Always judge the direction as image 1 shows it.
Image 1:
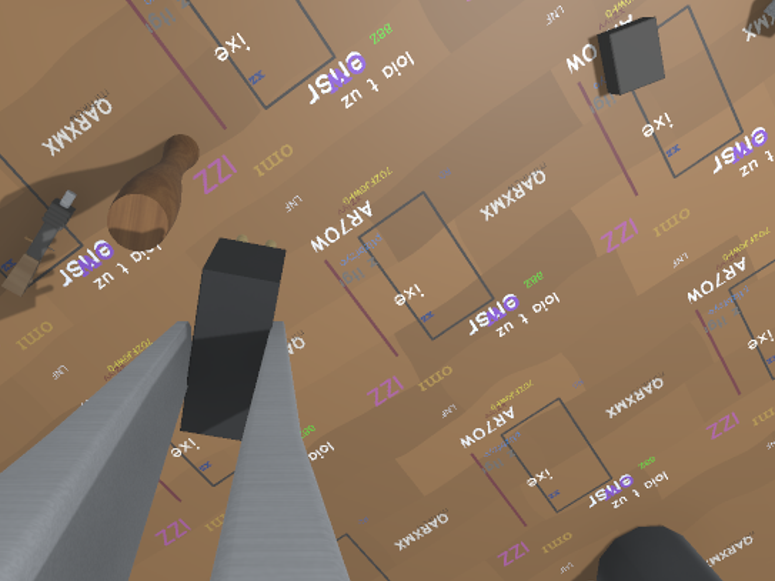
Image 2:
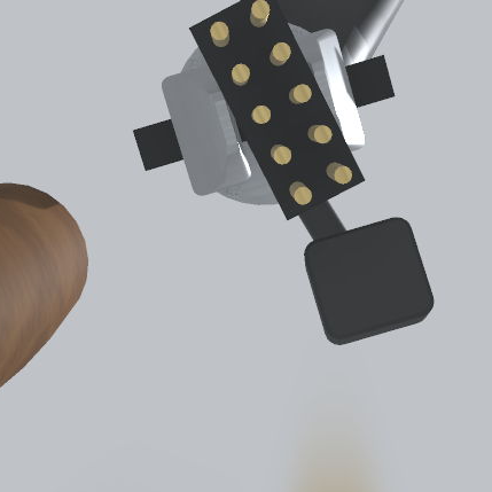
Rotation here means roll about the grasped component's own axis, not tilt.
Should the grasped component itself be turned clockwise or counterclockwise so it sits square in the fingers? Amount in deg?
Counterclockwise, 10.7°
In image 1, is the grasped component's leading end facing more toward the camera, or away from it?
Away
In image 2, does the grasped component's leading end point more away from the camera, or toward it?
Toward
